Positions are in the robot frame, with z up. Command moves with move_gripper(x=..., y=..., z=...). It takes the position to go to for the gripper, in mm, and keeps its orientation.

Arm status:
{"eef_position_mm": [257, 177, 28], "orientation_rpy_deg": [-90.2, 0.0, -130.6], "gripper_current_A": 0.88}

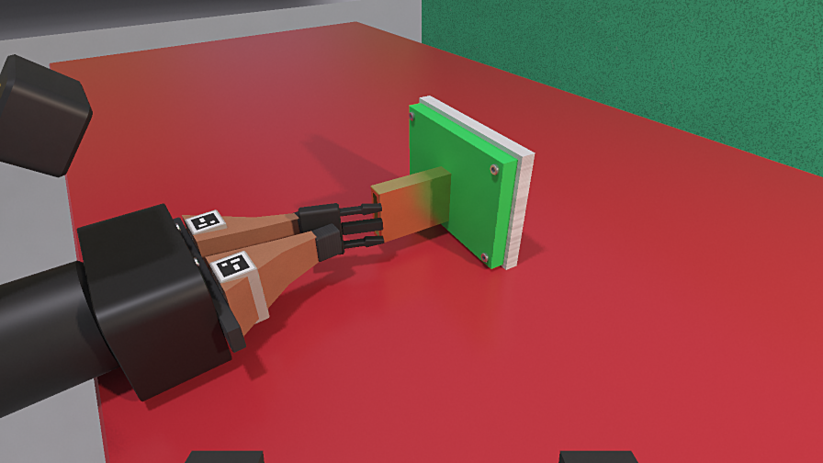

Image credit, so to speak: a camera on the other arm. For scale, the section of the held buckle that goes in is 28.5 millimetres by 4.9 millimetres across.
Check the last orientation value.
[-90.2, 0.0, -130.6]
